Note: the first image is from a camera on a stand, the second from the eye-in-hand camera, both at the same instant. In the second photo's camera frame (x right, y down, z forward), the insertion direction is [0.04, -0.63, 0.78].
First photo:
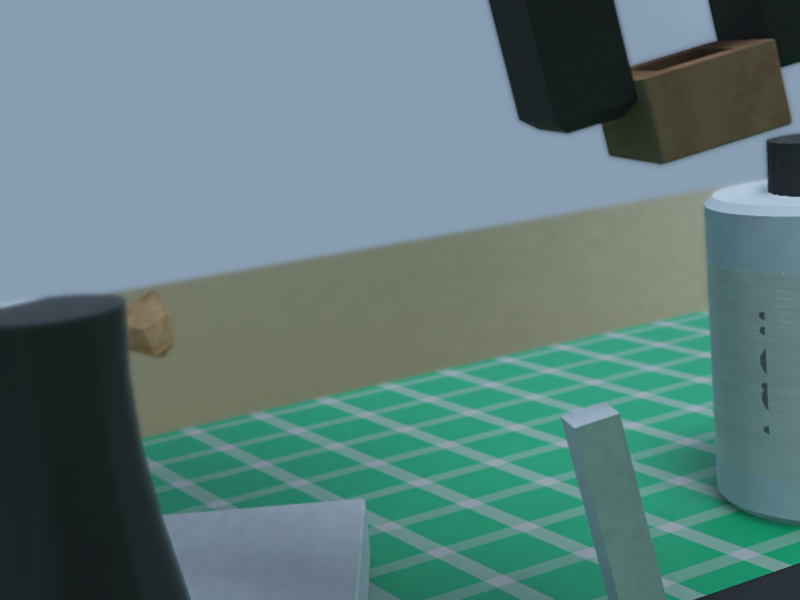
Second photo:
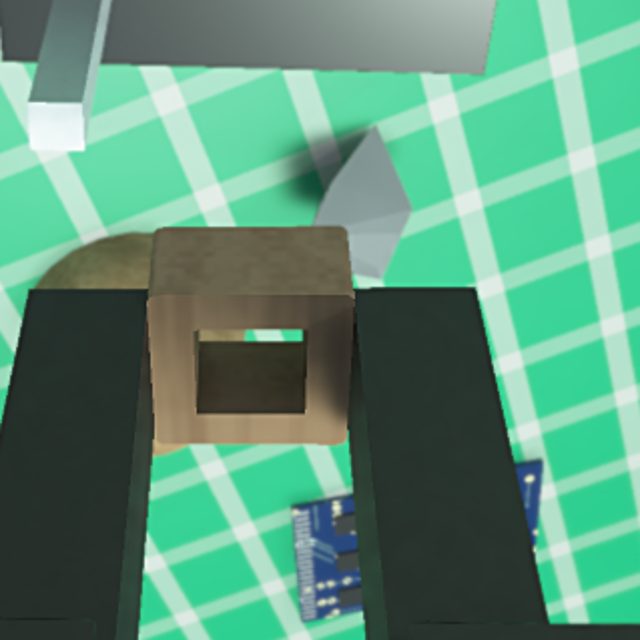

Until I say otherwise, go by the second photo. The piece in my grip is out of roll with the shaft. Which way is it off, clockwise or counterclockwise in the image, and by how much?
Counterclockwise, by 3°.
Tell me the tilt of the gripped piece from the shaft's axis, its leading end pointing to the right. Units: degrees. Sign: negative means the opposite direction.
0
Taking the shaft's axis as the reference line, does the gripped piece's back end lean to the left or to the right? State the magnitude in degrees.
0°
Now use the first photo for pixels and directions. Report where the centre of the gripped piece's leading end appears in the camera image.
[697, 140]
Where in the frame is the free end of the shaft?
[589, 414]
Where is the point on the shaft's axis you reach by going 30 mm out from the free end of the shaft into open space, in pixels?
[540, 222]
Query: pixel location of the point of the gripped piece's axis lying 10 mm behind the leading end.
[682, 73]
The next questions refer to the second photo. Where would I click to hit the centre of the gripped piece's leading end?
[250, 301]
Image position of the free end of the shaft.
[56, 126]
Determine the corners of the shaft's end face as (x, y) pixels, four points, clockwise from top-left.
[27, 102], [82, 103], [84, 150], [30, 149]
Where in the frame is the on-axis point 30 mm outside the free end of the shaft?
[26, 262]
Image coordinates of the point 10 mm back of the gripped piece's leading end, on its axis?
[250, 360]
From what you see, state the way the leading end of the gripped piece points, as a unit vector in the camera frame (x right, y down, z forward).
[0.04, -0.63, 0.78]
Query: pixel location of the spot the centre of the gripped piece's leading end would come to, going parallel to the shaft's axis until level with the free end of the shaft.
[249, 137]
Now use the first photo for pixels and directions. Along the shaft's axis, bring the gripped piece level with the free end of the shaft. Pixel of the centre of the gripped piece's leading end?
[749, 364]
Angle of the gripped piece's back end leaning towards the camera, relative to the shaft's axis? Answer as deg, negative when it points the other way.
0
